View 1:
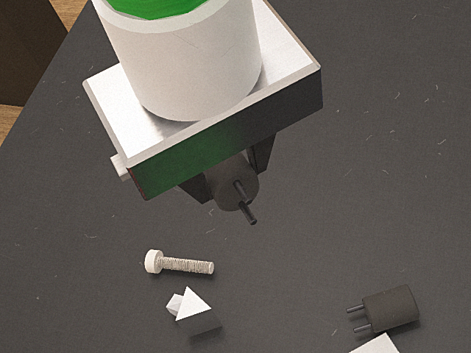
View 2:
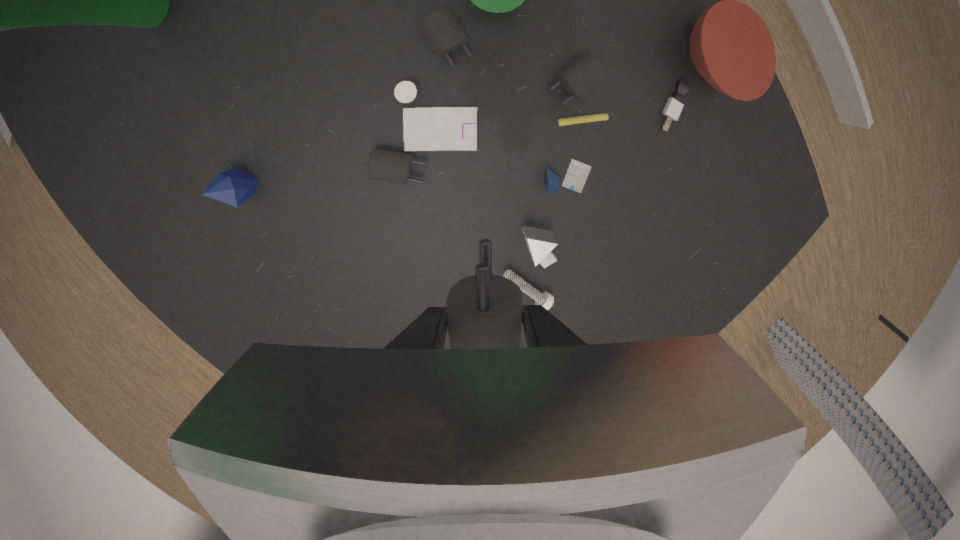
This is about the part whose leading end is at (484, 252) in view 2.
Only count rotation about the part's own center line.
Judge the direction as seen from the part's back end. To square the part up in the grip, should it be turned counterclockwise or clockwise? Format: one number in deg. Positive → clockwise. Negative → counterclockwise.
3
